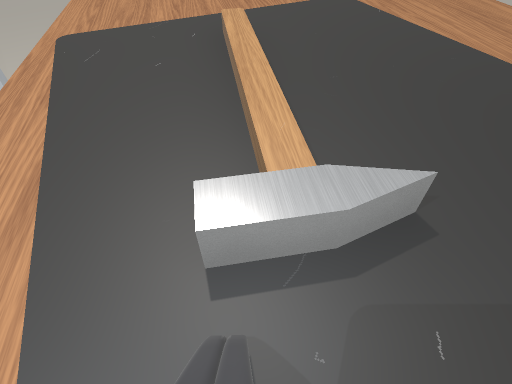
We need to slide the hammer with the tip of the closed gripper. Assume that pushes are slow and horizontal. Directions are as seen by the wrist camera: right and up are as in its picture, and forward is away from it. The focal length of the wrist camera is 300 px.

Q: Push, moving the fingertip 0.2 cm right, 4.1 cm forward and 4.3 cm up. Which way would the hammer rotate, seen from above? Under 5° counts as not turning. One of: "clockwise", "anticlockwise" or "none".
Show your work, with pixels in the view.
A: The push goes from (227, 342) to (240, 205).
In the view, it goes mostly up.
The center of mass is at (284, 179). Projected to the push's height, it's at (283, 191).
The push's line passes left of the center of mass.
Pushing up, left of the center of mass, turns it clockwise.
Answer: clockwise
